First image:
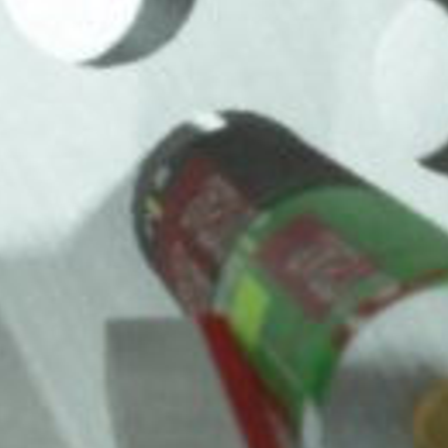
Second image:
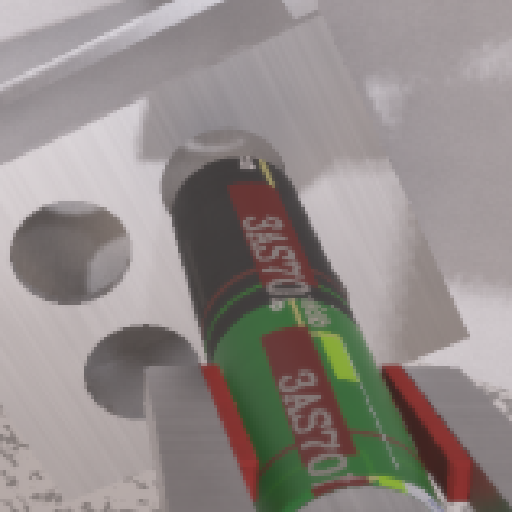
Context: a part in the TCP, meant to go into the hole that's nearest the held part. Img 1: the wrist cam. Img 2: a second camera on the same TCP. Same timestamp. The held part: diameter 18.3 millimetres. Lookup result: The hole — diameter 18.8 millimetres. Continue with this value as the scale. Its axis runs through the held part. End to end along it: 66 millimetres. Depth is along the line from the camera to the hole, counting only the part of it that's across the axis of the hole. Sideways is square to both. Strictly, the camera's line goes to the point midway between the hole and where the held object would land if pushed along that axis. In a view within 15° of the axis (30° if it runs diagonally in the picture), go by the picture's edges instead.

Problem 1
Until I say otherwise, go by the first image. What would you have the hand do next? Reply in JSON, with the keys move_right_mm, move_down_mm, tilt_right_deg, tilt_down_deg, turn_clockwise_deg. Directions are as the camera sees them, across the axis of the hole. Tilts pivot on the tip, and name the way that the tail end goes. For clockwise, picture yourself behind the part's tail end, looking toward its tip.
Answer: {"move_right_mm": 0.2, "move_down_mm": 0.0, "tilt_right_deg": 0, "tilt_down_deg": -1, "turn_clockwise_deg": 0}
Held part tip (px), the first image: (246, 224)
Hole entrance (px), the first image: (232, 210)
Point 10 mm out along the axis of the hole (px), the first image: (253, 228)
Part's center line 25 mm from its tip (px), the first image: (308, 283)
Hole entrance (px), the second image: (223, 184)
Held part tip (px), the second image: (234, 211)
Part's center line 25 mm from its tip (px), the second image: (270, 311)
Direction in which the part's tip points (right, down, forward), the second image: [0.00, -0.39, 0.92]
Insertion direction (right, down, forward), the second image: [0.00, -0.40, 0.92]
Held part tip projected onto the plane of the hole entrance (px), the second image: (225, 184)
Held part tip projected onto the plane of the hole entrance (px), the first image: (229, 210)
